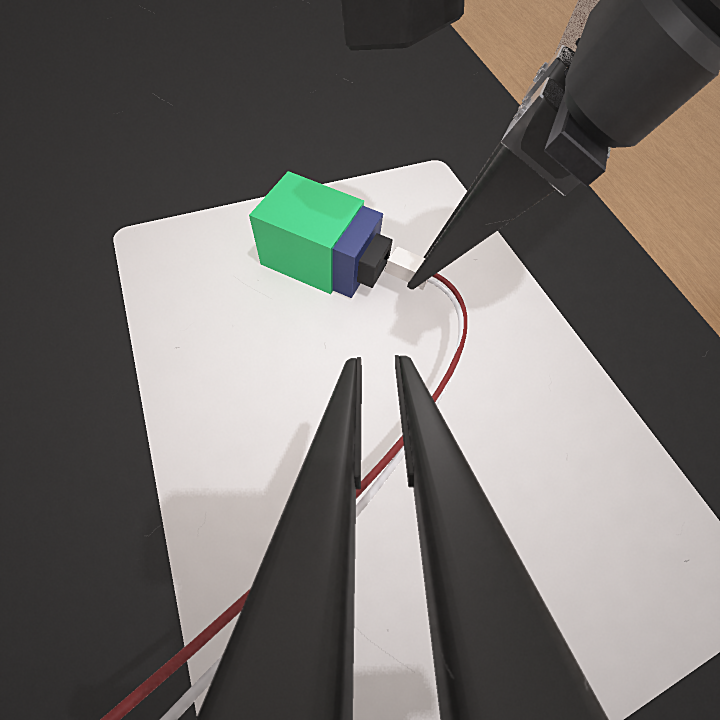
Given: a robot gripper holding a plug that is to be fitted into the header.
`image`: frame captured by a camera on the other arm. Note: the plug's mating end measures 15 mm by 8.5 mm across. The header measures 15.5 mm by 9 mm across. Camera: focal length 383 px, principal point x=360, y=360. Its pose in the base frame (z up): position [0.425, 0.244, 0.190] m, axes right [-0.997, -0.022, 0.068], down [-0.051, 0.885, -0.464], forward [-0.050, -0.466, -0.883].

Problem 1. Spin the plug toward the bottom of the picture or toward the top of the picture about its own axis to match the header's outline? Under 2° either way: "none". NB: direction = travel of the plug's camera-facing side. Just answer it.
Down
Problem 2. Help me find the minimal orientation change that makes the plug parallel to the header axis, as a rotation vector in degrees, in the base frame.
[0, 1, 1]
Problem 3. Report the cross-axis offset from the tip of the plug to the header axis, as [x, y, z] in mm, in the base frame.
[3.0, 6.7, 1.7]
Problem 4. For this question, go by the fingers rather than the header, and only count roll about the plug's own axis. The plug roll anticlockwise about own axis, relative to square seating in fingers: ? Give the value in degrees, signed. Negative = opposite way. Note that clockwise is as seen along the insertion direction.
-3
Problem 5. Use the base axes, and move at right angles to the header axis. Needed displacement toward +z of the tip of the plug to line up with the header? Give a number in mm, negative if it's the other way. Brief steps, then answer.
Move toward the bottom of the picture ≈ 4.3 mm, along [0.30, 0.68, -0.67]
Move further from the camera ≈ -6.1 mm, along [-0.27, -0.61, -0.75]
z: 4.3 × -0.67 + -6.1 × -0.75 = 1.7 mm
Answer: +1.7
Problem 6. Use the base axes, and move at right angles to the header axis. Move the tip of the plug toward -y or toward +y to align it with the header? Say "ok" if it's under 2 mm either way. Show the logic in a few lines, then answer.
Move toward the bottom of the picture ≈ 4.3 mm, along [0.30, 0.68, -0.67]
Move further from the camera ≈ -6.1 mm, along [-0.27, -0.61, -0.75]
y: 4.3 × 0.68 + -6.1 × -0.61 = 6.6 mm
Answer: +y
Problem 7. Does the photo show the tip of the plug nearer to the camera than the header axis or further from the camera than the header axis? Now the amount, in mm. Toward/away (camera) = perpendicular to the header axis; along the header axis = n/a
Hard to tell from this view: probably between 3.0 mm nearer and 10.0 mm further. A closer look or another angle would help.
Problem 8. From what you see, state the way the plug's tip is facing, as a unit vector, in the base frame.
[0.90, -0.43, 0.02]
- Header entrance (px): x=382, y=264
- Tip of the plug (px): x=390, y=258
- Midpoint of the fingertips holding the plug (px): x=415, y=276
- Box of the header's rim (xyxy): [376, 249, 389, 278]
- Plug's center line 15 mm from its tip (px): x=414, y=269
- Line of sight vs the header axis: 79°
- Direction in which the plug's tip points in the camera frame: [-0.89, -0.43, 0.14]
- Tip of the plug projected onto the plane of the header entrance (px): x=387, y=257
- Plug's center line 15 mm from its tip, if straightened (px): x=414, y=268
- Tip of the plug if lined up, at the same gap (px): x=385, y=265
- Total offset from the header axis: 7.5 mm
